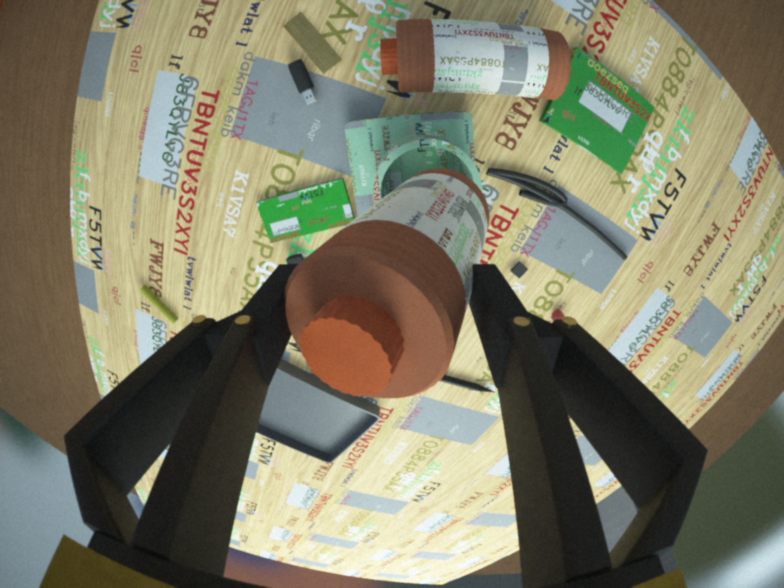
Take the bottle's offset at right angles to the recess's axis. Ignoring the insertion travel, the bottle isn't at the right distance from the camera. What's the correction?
Bring it closer to the camera.
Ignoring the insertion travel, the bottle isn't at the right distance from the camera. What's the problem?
It's too far from the camera.
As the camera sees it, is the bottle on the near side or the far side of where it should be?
the far side
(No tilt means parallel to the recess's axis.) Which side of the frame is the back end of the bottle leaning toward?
Left
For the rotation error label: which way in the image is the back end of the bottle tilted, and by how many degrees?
Left, 16.7°
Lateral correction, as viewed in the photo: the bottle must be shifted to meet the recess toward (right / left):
Left
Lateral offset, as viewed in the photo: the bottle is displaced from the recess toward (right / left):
Right
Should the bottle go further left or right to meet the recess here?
left
